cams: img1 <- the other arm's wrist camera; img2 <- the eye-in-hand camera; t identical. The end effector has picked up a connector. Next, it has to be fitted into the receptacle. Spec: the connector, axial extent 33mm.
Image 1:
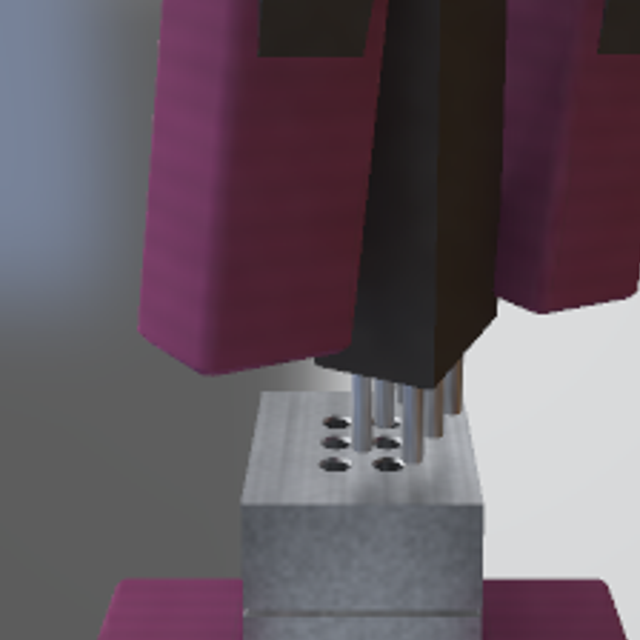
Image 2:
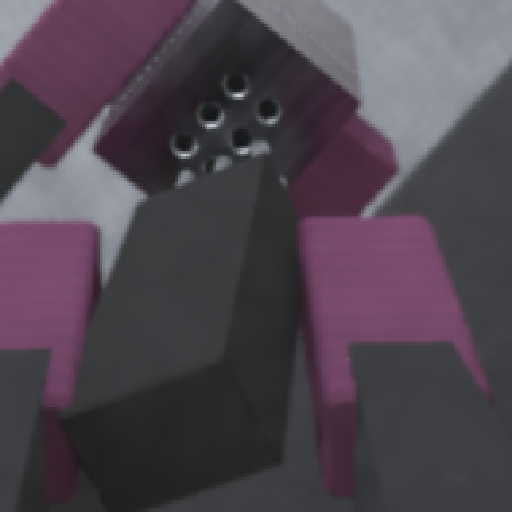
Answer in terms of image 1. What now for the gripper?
Swing the connector's rear end 6 deg away from the camera, pivoting on its tip. Twist it 25 deg counterclockwise, as seen from its rear end. Move the connector 3 mm left and 2 mm away from the camera. Then slide it straight in.
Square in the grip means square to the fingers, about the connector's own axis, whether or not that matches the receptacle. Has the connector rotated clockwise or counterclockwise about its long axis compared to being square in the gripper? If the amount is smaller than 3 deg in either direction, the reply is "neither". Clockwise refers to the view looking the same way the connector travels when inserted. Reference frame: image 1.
Counterclockwise
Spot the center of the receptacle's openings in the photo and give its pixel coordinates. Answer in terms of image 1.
(362, 442)
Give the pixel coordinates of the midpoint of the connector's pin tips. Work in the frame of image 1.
(408, 428)
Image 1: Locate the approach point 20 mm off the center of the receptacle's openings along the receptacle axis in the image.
(362, 156)
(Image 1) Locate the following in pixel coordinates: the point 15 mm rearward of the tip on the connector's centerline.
(410, 216)
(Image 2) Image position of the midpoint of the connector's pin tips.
(233, 180)
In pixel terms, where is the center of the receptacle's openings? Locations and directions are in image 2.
(225, 127)
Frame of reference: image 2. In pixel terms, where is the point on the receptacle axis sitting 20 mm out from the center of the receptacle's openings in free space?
(209, 229)
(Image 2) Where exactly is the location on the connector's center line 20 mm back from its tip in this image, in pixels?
(198, 316)
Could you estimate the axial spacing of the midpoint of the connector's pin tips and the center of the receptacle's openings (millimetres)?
2
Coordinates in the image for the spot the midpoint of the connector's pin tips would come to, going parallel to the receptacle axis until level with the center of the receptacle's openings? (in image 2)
(234, 171)
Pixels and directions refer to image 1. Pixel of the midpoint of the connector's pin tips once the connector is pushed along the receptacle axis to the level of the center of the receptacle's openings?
(408, 458)
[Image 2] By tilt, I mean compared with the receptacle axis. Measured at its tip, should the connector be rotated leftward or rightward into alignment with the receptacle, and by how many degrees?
Leftward, 3°
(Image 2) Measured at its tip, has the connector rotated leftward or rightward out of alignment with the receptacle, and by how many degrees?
Rightward, 3°
